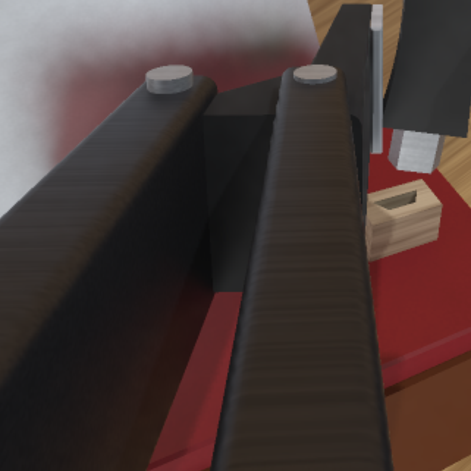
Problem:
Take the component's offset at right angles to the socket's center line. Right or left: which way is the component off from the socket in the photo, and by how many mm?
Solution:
Right, 2.1 mm

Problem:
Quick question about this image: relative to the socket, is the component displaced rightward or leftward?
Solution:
It's displaced rightward.

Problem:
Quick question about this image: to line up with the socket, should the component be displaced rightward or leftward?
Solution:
It should be displaced leftward.

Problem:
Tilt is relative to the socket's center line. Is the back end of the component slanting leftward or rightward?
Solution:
It slants rightward.

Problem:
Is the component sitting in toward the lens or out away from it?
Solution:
in

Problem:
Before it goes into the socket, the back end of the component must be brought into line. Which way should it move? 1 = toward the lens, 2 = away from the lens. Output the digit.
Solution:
1

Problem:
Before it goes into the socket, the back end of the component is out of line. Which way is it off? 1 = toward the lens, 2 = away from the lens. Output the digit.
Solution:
2

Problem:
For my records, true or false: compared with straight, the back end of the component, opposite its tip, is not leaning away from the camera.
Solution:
False

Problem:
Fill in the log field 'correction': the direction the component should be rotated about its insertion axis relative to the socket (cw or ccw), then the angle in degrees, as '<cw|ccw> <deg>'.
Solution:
ccw 27

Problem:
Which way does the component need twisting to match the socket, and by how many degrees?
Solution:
Counterclockwise, 27°

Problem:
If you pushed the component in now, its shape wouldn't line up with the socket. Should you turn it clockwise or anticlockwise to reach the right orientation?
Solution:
Turn it anticlockwise.
